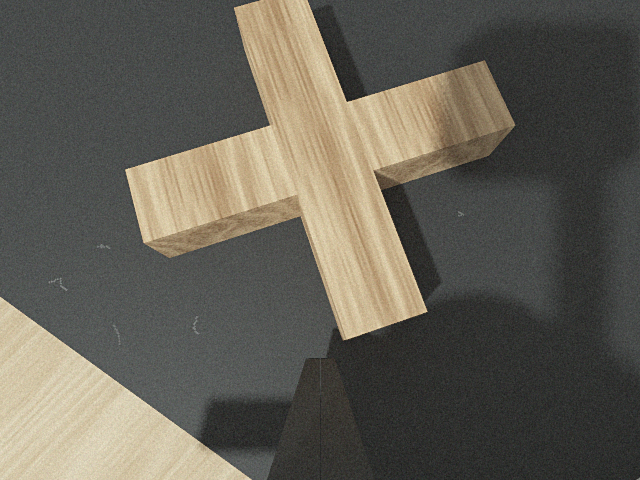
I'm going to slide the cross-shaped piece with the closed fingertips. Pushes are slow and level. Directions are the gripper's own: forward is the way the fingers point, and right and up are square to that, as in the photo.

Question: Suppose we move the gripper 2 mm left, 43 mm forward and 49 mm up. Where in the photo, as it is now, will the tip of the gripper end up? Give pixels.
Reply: (313, 137)

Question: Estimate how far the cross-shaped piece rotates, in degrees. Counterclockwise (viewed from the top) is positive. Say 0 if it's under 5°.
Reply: 0
